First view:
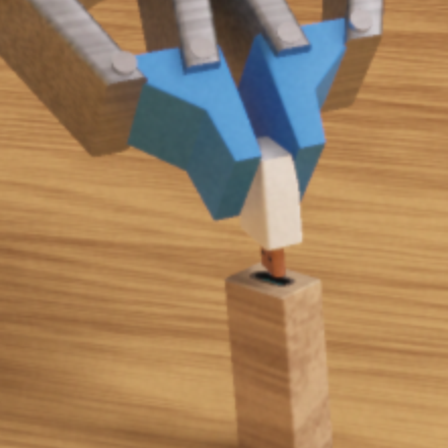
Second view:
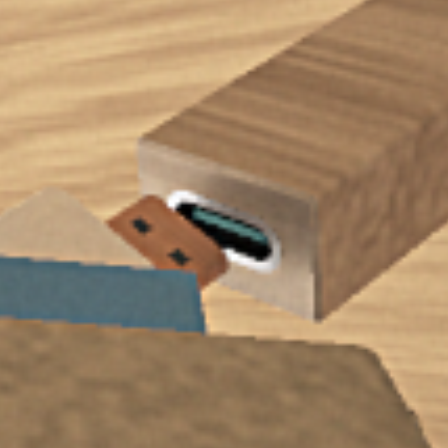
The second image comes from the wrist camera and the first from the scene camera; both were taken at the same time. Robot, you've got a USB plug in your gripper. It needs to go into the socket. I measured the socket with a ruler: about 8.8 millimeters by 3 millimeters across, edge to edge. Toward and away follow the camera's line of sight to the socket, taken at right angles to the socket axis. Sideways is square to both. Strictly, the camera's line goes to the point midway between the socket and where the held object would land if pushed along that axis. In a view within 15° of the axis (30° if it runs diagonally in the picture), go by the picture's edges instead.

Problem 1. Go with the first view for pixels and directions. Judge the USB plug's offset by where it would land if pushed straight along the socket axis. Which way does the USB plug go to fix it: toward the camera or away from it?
Away from the camera, 1.4 mm.
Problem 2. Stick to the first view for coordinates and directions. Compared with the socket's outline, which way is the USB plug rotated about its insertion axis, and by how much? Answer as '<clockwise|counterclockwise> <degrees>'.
clockwise 23.5
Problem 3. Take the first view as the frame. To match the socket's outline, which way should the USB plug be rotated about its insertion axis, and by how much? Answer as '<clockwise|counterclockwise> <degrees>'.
counterclockwise 23.5
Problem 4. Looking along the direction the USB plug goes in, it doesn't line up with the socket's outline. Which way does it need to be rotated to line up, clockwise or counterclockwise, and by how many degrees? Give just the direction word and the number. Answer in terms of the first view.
counterclockwise 23.5
